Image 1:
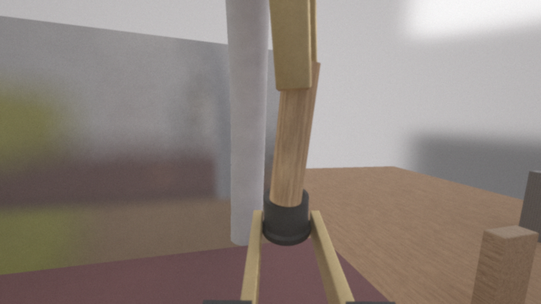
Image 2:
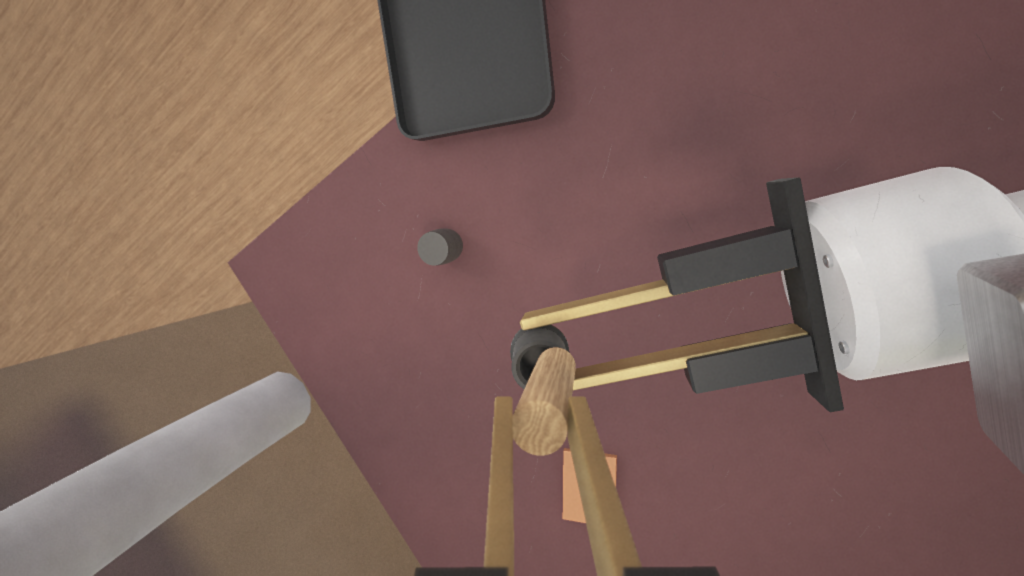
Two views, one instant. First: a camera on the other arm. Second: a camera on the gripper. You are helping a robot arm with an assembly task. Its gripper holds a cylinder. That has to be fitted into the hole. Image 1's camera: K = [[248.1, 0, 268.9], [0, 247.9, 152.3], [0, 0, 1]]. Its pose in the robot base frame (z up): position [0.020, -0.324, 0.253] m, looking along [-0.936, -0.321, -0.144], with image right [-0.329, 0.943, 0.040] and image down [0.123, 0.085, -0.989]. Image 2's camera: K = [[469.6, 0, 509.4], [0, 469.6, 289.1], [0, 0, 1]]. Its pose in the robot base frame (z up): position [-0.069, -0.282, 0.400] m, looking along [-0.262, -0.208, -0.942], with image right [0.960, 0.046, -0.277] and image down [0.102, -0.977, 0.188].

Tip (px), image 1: [285, 199]
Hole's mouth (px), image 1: [285, 194]
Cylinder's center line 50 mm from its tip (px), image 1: [297, 100]
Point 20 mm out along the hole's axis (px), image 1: [285, 160]
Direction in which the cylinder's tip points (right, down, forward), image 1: [-0.09, 0.96, 0.27]
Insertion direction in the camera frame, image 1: [0.04, 0.93, 0.35]
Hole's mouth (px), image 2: [540, 367]
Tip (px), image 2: [556, 366]
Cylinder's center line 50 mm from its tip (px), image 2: [544, 407]
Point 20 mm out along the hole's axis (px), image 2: [540, 386]
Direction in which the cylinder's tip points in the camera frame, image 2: [0.17, -0.11, 0.98]
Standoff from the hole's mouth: 1.4 mm
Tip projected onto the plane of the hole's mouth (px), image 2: [556, 365]
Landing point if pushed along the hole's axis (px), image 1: [285, 201]

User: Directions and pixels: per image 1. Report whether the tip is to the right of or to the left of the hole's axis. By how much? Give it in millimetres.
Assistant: Left, 0.3 mm

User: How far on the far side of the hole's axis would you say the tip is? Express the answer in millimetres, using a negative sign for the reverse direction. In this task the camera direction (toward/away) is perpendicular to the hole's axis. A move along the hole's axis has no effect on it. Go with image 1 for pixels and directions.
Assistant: -7.0

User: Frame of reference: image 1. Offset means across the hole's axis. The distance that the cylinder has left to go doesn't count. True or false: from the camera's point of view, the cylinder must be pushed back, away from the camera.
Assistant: True

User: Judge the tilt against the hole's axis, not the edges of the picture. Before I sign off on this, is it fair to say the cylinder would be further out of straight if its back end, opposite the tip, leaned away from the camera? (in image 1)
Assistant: Yes

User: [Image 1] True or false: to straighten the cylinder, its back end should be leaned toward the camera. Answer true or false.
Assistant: true

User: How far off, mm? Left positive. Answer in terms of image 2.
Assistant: -7.0 mm

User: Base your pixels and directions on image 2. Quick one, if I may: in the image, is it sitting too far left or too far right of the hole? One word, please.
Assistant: right

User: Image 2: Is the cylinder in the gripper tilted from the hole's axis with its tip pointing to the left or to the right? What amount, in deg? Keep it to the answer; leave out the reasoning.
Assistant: Right, 6.5 degrees

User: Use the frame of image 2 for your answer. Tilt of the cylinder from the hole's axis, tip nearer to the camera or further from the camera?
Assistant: Further
